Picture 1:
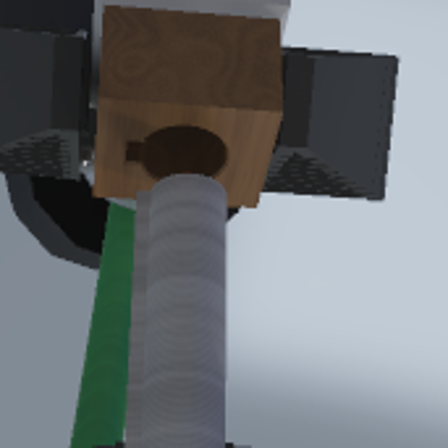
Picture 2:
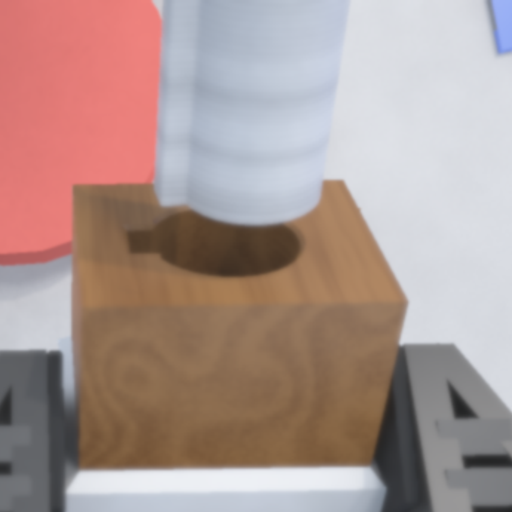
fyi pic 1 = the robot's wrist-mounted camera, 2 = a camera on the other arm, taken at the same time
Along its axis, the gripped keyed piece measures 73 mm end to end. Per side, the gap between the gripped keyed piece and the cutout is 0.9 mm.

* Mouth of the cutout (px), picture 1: (182, 156)
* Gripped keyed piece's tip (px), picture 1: (188, 196)
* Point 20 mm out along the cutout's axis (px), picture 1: (181, 259)
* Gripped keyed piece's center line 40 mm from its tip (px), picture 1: (183, 415)
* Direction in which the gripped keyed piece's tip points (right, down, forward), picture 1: [0.03, -0.91, 0.41]
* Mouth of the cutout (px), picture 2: (224, 237)
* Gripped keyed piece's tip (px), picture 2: (248, 193)
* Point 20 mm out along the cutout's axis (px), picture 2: (246, 28)
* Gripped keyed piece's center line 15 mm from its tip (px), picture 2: (265, 28)
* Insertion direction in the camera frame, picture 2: [0.02, 0.79, 0.62]
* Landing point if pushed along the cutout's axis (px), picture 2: (241, 250)
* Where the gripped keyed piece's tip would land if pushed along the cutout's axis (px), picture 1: (188, 167)
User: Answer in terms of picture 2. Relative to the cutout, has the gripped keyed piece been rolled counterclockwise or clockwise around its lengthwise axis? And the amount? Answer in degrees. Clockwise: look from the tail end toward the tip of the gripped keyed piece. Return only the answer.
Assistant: Counterclockwise, 5°
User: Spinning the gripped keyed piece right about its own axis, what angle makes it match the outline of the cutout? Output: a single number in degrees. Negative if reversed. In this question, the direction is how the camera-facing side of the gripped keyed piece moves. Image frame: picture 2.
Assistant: -5
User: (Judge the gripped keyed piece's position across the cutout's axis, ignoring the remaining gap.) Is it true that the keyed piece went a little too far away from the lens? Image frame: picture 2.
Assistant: No
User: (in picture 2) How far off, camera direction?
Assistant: 2.3 mm too close to the camera.
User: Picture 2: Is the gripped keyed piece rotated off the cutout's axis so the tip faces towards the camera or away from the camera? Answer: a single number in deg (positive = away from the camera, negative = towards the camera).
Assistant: 0
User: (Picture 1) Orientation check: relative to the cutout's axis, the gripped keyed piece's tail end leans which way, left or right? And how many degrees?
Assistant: Left, 1°
